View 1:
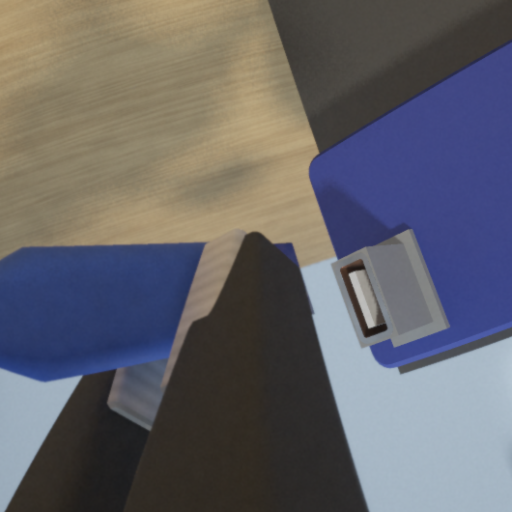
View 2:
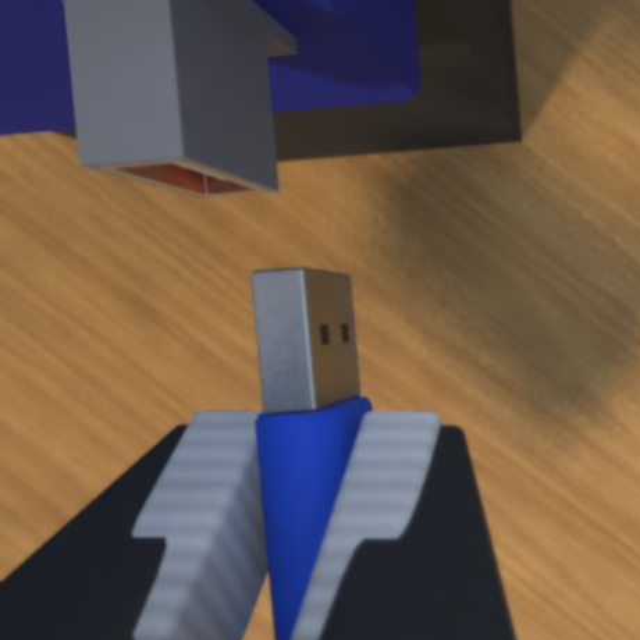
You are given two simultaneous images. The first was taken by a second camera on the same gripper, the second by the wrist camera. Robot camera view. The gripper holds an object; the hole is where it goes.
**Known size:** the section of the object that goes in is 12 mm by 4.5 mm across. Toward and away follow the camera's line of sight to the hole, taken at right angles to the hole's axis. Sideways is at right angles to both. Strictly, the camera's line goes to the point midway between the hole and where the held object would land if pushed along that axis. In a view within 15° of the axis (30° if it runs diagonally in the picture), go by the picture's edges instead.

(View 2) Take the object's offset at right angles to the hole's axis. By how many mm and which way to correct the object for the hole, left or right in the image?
8 mm left
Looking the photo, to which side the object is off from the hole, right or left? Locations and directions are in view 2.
Right
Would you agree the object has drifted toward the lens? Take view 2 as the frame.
No
